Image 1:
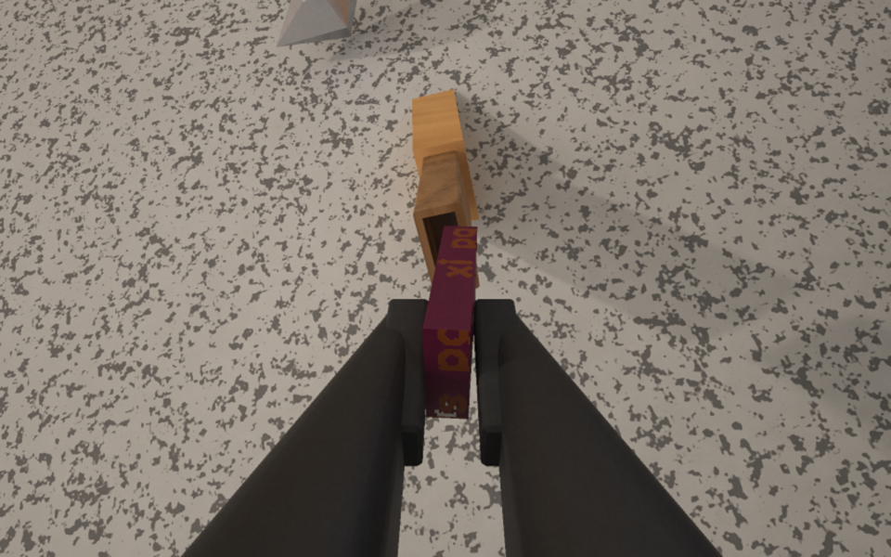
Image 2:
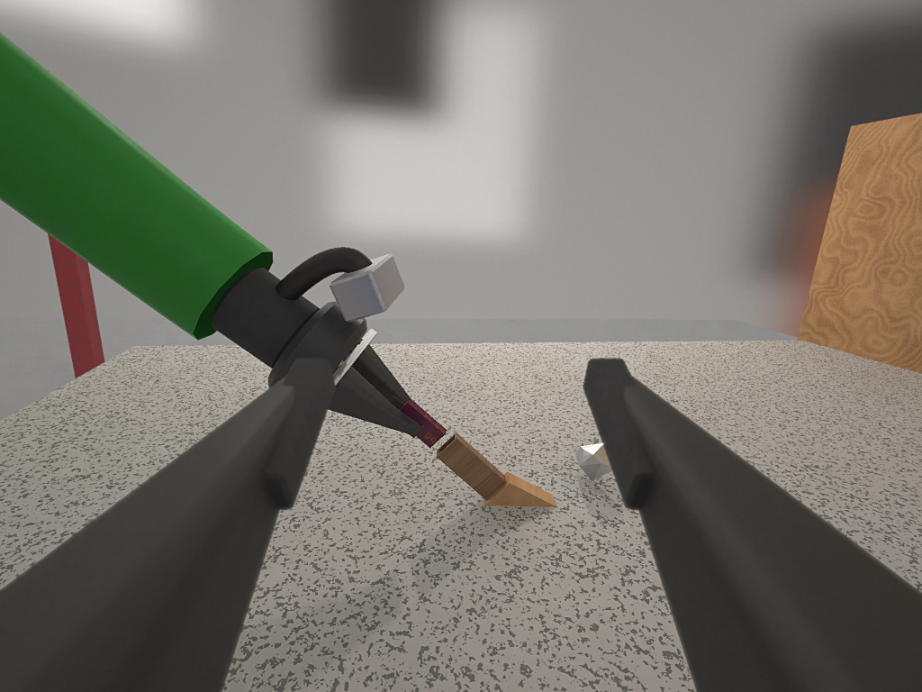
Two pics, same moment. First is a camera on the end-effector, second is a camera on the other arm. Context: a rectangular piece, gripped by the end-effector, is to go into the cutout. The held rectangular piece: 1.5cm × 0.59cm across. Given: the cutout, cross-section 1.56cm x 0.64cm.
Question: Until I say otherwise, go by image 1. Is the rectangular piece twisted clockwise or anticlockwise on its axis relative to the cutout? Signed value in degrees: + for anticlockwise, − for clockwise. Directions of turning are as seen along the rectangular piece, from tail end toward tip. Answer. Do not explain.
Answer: -12.4

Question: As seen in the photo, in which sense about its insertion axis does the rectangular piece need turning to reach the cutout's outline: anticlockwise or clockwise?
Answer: anticlockwise

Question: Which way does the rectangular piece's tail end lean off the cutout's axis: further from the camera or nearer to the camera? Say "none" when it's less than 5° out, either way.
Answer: none

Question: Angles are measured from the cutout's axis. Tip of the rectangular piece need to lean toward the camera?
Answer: No

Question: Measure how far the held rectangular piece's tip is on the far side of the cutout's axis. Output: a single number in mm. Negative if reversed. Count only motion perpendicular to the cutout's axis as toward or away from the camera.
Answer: -1
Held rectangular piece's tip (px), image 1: (460, 263)
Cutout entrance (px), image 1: (447, 251)
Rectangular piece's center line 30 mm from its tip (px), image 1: (447, 369)
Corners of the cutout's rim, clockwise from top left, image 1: (422, 218), (454, 211), (471, 282), (440, 288)
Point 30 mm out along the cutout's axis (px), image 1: (447, 332)
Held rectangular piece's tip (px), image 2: (438, 439)
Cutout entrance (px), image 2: (446, 444)
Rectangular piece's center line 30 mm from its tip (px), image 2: (403, 408)
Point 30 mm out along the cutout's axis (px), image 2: (412, 414)
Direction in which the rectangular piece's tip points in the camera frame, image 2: [0.74, 0.67, 0.11]
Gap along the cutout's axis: 7 mm
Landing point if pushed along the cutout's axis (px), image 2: (446, 446)
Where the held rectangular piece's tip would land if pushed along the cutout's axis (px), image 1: (459, 248)

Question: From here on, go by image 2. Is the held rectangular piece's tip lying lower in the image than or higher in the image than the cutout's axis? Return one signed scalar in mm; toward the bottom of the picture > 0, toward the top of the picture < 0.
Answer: +1
